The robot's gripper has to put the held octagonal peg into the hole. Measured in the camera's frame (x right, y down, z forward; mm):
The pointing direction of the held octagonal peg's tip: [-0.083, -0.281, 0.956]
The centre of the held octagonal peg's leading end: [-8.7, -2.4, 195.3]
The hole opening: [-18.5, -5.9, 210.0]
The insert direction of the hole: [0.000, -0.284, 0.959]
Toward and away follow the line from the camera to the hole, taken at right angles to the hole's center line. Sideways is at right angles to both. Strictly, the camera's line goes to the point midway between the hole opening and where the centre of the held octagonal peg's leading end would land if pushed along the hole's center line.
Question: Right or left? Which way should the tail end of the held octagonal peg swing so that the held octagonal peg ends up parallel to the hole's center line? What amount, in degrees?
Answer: 5° left

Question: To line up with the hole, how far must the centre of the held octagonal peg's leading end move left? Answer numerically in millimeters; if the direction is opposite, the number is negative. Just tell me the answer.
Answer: 9.3

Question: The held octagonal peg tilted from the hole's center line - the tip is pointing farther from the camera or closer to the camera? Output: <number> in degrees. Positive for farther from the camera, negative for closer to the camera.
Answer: 1

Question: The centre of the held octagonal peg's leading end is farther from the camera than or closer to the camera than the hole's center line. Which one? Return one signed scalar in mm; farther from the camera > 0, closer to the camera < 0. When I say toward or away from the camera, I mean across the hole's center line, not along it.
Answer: -3.2
